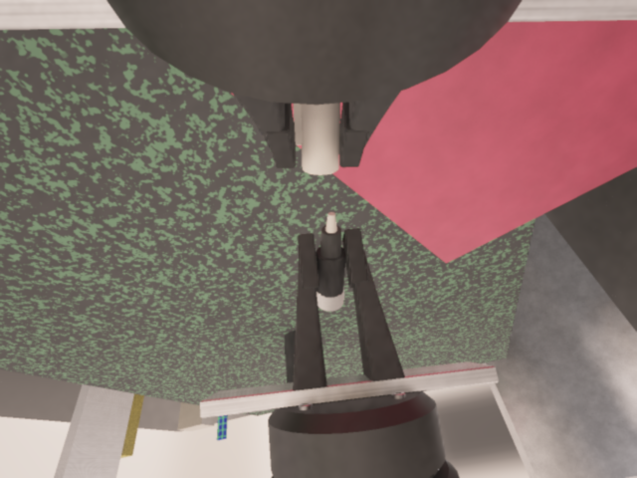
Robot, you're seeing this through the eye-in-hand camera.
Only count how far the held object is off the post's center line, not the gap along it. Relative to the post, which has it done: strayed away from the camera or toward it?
away

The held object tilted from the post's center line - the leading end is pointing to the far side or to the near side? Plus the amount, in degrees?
2° to the near side

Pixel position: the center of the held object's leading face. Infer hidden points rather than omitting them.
(320, 168)

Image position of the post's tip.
(331, 214)

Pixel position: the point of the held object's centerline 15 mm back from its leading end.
(320, 128)

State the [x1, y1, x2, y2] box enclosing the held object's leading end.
[302, 162, 338, 175]

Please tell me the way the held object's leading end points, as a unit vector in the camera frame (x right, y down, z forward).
[0.01, 0.82, 0.57]

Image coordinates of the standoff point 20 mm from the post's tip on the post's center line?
(332, 169)

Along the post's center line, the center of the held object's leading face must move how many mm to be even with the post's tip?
19.6 mm

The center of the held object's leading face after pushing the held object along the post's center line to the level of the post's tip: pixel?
(320, 212)

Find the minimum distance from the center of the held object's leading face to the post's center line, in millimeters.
5.0
